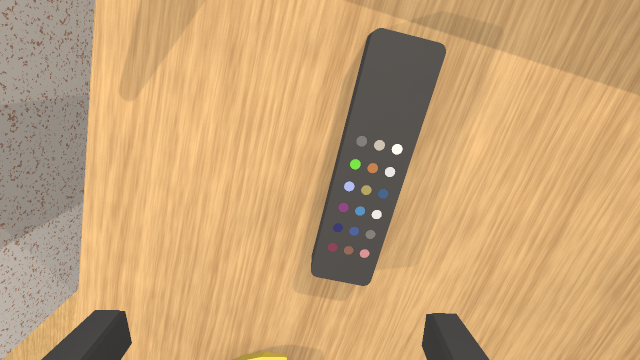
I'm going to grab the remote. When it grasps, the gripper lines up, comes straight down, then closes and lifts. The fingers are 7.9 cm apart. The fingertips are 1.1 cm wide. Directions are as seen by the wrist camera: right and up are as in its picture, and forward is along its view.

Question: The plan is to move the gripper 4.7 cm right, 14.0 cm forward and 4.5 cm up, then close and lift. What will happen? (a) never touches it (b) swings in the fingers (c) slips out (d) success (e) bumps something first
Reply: d
